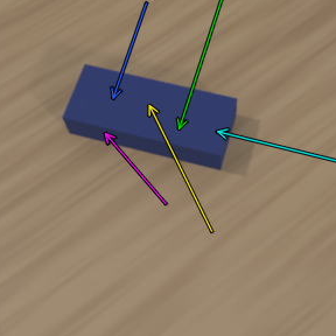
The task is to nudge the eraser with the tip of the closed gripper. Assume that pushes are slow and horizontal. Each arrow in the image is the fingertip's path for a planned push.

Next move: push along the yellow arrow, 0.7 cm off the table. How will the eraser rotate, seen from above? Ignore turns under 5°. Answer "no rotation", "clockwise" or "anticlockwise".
anticlockwise
